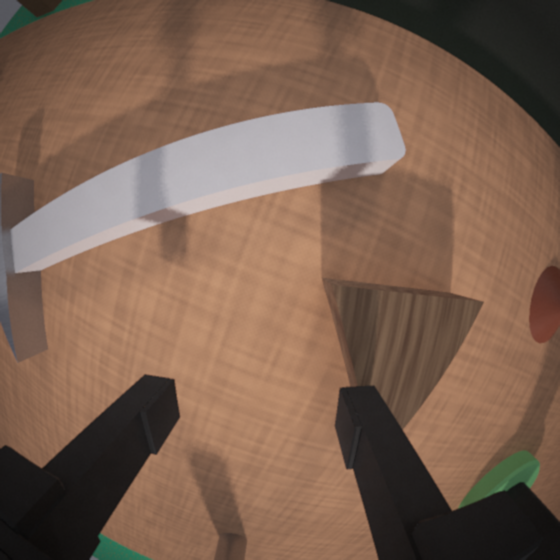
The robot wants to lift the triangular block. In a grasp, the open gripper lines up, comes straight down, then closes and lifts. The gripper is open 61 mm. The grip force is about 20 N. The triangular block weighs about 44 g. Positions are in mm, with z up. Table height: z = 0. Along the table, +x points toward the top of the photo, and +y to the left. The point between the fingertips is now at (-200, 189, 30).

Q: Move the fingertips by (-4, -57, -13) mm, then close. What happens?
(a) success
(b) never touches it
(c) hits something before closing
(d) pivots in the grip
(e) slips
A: a

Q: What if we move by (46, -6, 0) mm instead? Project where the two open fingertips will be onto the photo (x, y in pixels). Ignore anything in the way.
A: (180, 279) and (362, 284)

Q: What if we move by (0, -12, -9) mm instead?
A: (213, 391) and (362, 394)
